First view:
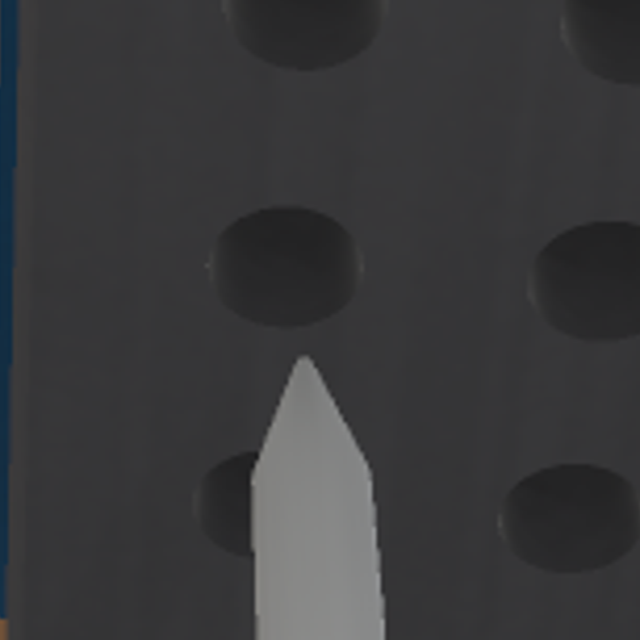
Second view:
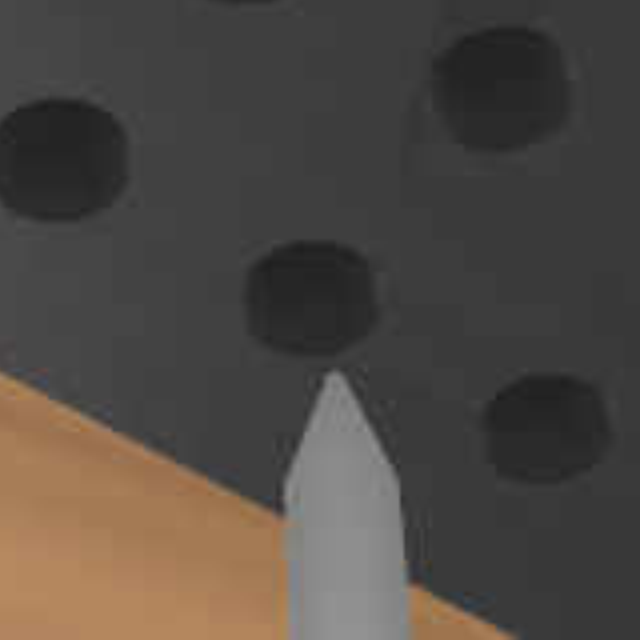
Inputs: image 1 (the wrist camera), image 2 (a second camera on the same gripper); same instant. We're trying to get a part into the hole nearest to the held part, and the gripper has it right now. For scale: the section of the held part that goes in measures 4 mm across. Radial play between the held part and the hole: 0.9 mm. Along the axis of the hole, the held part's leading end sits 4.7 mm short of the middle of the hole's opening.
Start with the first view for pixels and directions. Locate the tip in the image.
[304, 364]
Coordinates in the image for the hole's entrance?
[285, 267]
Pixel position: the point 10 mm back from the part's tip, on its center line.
[316, 570]
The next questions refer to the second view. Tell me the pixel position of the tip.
[334, 378]
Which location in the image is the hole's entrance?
[310, 300]
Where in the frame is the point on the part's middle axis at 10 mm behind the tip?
[346, 575]
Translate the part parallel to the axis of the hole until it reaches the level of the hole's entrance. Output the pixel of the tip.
[323, 292]
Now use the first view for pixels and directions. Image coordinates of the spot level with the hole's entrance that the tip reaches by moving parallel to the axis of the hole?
[300, 272]
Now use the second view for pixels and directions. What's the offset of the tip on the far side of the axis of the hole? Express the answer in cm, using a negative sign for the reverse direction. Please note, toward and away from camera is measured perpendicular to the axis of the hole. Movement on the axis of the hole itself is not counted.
-0.03
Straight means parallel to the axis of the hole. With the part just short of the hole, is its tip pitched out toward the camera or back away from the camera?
Back away from the camera
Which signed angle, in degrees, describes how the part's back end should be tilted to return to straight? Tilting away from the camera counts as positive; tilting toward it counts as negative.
+3°
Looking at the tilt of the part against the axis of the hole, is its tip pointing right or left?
right
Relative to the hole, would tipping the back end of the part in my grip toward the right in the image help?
Yes
